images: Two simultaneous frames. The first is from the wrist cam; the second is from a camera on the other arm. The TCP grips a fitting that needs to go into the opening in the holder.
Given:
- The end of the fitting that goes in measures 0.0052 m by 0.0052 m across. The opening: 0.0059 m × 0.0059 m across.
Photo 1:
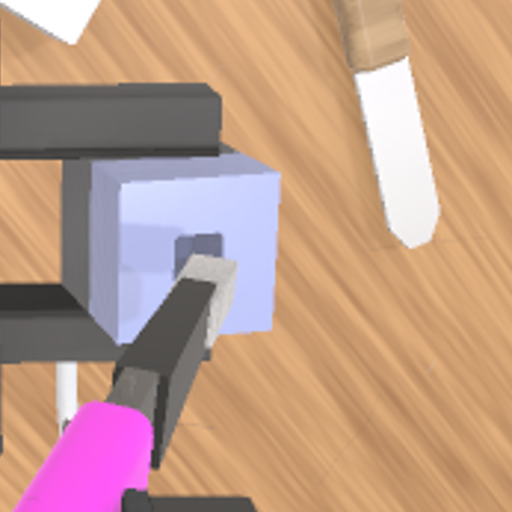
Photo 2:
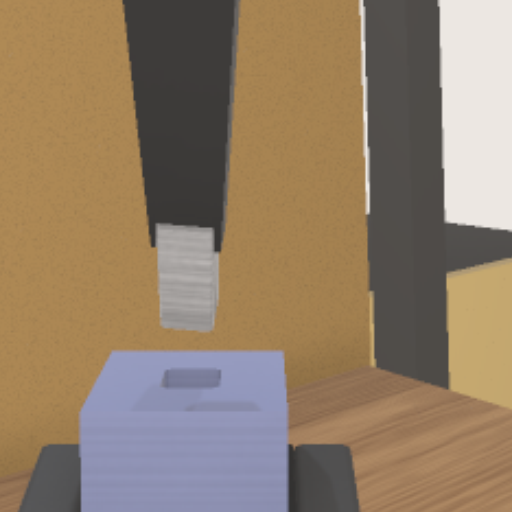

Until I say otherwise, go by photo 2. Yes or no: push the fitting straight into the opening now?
No. Swing the fitting's back end 32° away from the camera, pivoting on its tip. Twist it 5° counterclockwise, as seen from its back end. Move the fitting 1 mm away from the camera. Then slide it straight in.
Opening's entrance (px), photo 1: (198, 259)
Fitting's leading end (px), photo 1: (212, 278)
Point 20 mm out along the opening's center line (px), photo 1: (273, 315)
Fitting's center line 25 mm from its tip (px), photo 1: (165, 365)
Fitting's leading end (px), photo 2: (190, 311)
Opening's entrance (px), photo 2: (191, 378)
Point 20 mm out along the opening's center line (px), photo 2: (190, 181)
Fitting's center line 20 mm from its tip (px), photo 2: (186, 149)
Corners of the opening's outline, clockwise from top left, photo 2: (165, 369), (221, 369), (219, 387), (159, 387)
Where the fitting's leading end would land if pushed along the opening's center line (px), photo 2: (190, 382)
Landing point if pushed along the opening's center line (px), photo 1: (188, 259)
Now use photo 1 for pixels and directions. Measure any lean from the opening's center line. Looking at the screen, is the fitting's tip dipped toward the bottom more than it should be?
No
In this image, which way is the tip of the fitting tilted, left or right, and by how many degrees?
Right, 32 degrees
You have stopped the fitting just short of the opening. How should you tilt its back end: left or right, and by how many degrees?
Right, 32°
